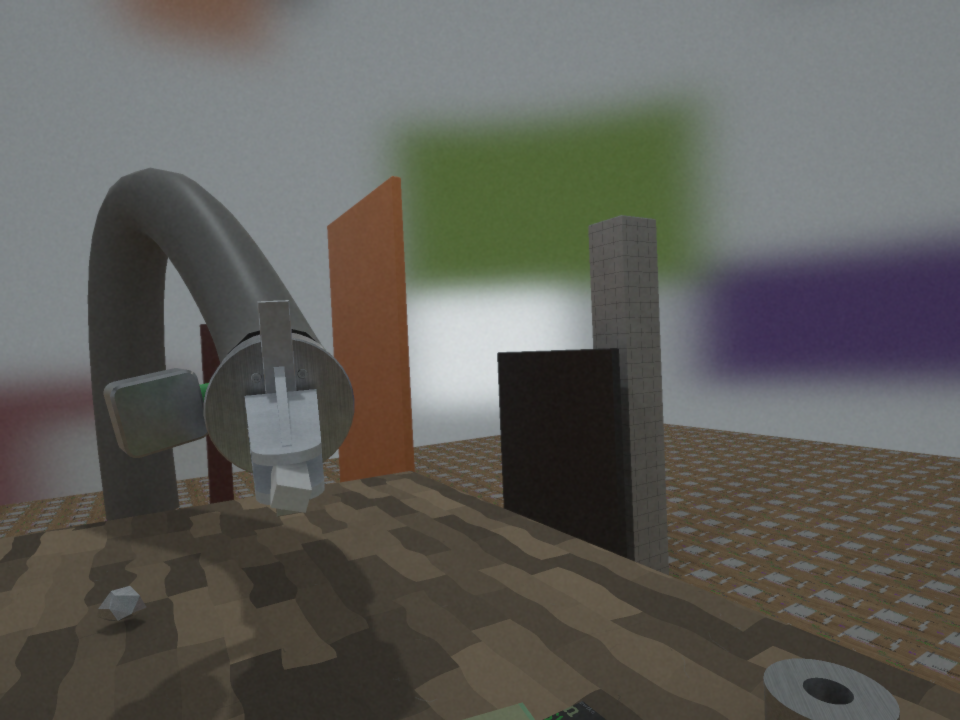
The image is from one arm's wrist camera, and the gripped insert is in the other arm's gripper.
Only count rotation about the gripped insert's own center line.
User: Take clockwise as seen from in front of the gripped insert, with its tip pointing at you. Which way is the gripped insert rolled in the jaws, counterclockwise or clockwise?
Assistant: clockwise
